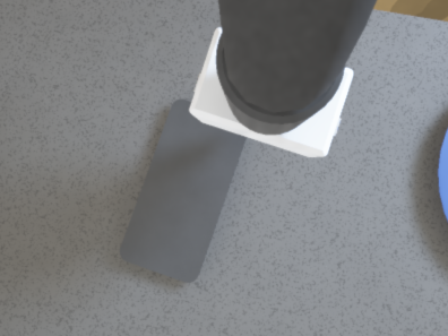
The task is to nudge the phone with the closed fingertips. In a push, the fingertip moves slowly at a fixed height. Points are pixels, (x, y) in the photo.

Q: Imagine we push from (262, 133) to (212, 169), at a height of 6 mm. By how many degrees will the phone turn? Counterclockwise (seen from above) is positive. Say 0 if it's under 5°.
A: 15
